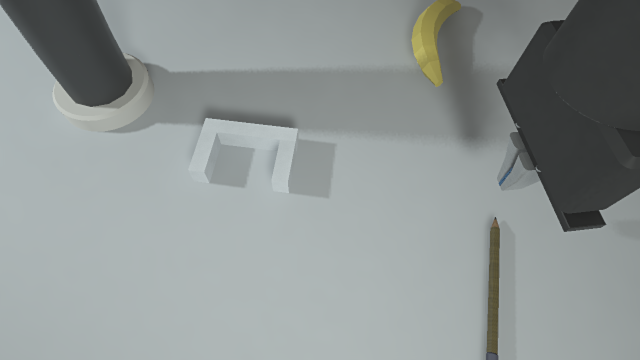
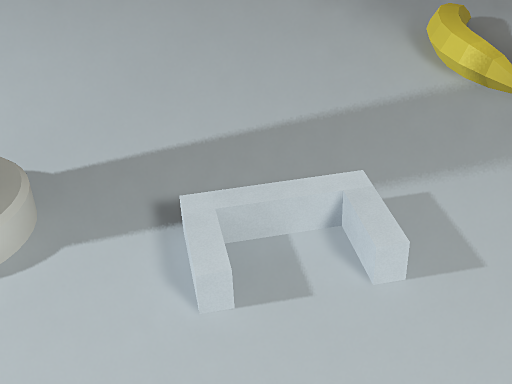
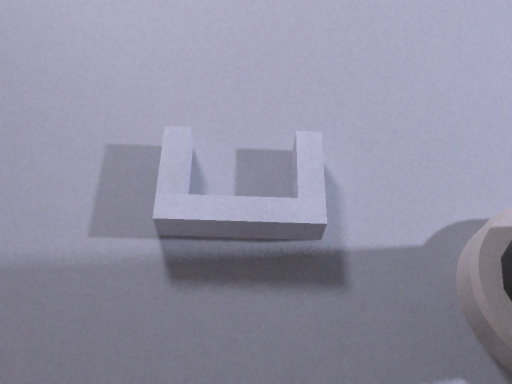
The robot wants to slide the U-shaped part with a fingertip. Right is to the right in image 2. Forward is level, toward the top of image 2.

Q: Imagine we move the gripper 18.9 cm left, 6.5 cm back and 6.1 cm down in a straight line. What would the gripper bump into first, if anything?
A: The table
